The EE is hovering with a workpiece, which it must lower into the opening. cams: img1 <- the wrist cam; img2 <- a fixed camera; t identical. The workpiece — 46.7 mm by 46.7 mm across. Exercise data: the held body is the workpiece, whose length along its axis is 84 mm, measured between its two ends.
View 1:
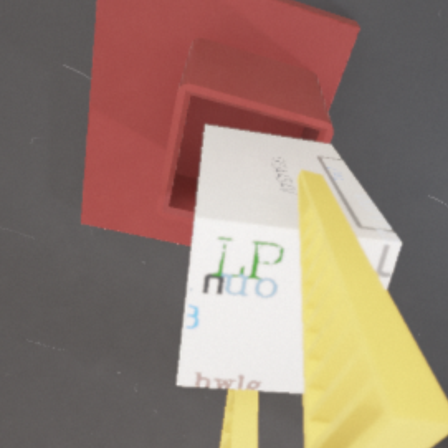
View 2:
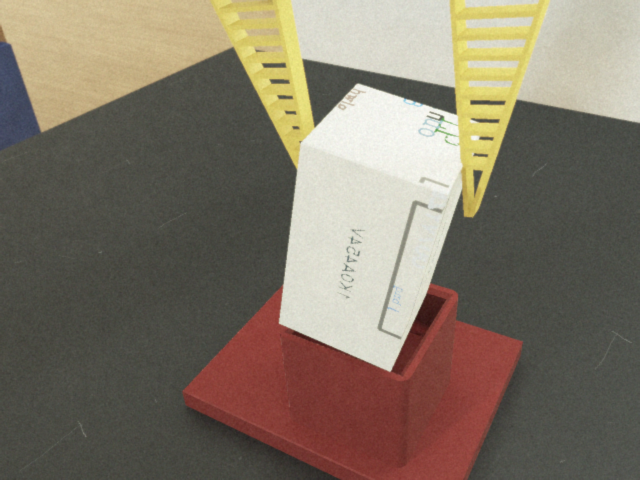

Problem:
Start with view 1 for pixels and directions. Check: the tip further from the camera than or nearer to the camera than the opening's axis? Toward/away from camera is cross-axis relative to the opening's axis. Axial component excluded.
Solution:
Further

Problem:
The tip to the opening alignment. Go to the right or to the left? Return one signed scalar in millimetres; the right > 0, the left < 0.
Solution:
-7.2

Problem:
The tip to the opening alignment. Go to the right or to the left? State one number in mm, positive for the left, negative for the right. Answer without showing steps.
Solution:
7.2

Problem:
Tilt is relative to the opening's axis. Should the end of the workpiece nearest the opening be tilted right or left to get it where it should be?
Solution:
right

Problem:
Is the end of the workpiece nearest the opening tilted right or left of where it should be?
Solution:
left

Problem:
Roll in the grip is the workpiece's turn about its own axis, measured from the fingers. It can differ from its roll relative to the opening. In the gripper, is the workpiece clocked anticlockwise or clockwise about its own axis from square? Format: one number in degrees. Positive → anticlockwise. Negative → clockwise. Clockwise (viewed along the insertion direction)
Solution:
6.1

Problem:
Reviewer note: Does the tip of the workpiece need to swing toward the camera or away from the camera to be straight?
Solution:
The tip needs to swing 11.3° toward the camera.

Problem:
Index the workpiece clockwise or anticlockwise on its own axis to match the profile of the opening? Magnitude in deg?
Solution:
6.1 deg clockwise

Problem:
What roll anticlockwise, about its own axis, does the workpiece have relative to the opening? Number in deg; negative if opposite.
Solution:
6.1
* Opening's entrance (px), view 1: x=240, y=172
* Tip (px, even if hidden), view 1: x=259, y=194
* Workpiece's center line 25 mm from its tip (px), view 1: x=264, y=220
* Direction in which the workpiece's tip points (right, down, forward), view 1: [-0.11, -0.47, 0.87]
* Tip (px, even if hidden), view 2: x=355, y=308
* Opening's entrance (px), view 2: x=370, y=312
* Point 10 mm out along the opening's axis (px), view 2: x=370, y=294
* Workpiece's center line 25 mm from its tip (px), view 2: x=366, y=264
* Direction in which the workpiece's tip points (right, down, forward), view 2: [-0.12, 0.75, 0.65]
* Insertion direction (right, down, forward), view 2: [0.06, 0.81, 0.58]
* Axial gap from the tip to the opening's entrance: 7.7 mm
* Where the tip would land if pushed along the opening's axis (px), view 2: x=356, y=322
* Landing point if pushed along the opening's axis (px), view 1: x=259, y=183

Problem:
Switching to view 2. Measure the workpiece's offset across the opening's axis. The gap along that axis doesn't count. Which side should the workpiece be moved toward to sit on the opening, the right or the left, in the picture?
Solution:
right
